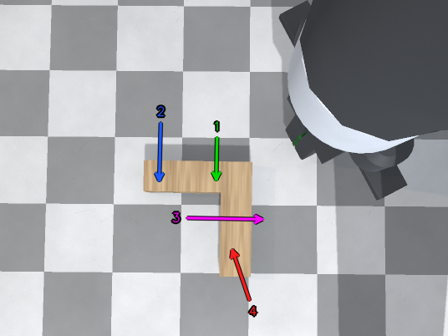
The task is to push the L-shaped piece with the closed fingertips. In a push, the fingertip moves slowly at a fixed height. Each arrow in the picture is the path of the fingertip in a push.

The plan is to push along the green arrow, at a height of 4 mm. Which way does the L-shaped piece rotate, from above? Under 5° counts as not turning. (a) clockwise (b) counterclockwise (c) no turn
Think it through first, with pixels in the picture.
The push goes from [217, 137] to [216, 179].
In the picture, it goes mostly down.
The center of mass is at [214, 202].
The push's line passes through the center of mass.
Pushing down, through the center of mass, slides it with almost no turn.
Answer: c
